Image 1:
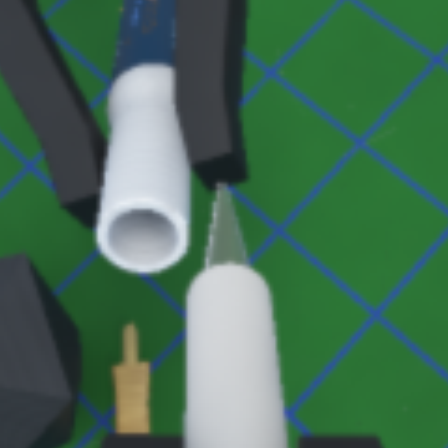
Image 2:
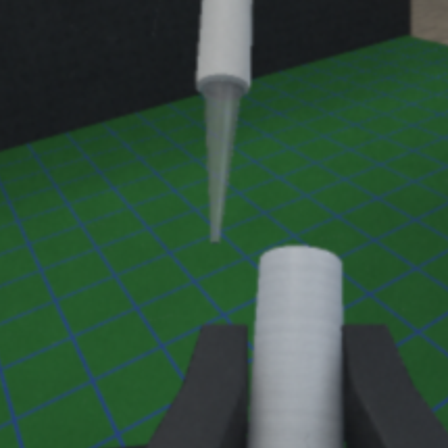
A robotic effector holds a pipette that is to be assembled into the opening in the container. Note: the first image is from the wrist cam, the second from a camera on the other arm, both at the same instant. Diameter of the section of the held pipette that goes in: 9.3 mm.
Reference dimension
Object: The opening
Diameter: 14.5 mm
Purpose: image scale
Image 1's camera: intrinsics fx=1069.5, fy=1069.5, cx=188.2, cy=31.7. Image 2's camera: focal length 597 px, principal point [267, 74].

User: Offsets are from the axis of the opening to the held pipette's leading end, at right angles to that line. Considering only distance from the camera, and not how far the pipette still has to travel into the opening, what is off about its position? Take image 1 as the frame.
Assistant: It is too close to the camera
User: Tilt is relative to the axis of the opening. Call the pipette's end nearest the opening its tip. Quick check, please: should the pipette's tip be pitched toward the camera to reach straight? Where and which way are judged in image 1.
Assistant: Yes
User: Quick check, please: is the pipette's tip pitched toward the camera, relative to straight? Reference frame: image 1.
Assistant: No
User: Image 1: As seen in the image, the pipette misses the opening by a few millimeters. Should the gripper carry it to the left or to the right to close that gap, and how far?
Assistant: To the left, 15 mm
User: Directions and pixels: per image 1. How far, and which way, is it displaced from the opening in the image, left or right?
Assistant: 15 mm right
